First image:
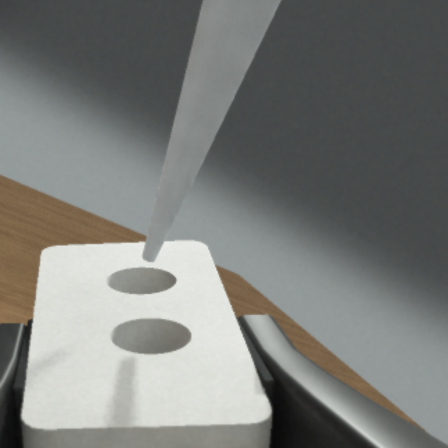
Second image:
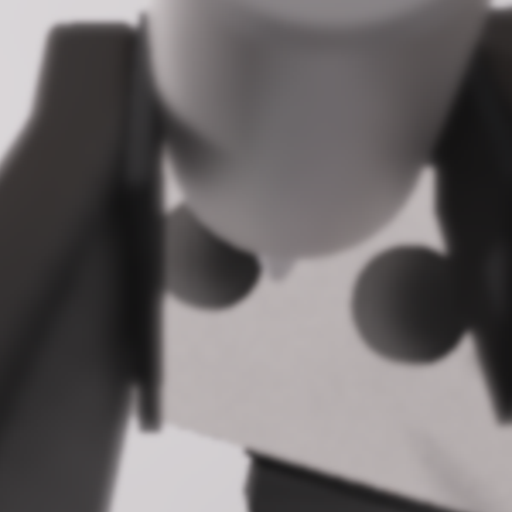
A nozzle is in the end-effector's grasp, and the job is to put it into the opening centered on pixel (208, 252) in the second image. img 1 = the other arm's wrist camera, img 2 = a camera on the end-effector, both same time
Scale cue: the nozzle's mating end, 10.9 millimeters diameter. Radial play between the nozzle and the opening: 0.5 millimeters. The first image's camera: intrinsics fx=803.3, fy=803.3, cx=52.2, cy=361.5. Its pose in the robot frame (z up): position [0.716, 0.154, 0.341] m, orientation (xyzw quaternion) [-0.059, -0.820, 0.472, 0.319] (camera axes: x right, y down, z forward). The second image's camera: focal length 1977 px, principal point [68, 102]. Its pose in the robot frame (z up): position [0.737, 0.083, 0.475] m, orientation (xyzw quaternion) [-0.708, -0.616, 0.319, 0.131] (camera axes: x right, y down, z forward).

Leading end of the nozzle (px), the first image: [148, 257]
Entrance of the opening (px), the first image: [141, 280]
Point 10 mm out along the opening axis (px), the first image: [141, 223]
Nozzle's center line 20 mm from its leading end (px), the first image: [190, 142]
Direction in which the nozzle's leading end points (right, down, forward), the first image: [-0.21, 0.71, 0.67]
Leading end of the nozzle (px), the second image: [276, 271]
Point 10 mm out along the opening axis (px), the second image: [176, 252]
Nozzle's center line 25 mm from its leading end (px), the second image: [284, 213]
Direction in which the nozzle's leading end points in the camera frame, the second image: [0.08, 0.27, 0.96]
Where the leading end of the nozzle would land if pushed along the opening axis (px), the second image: [298, 270]
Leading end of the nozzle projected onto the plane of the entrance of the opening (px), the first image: [148, 302]
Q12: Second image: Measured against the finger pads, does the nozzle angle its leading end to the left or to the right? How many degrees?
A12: 0 degrees
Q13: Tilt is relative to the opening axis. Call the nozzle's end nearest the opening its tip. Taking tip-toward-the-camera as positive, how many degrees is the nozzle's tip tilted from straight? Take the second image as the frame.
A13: -18 degrees
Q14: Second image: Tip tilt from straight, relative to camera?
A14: 18° away from the camera.
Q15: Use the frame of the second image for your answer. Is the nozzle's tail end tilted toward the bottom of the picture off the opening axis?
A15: No
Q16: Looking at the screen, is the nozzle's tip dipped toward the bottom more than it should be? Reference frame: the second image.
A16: Yes
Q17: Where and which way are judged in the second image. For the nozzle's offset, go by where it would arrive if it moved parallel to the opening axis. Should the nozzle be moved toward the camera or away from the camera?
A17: away from the camera
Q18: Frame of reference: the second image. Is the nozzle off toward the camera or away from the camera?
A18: toward the camera
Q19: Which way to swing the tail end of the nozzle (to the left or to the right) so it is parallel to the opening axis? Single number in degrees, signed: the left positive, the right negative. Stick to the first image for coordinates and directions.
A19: 16
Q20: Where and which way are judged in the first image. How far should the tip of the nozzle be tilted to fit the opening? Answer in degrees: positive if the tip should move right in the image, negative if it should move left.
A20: +16°
